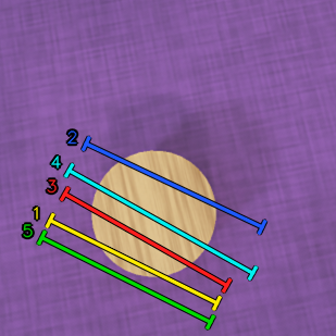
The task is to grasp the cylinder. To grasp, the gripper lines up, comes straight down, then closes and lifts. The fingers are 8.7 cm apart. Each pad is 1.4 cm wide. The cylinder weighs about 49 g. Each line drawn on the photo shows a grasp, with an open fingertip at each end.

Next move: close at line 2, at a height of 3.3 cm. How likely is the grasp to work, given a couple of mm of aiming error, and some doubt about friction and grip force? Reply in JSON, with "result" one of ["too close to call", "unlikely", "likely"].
{"result": "likely"}
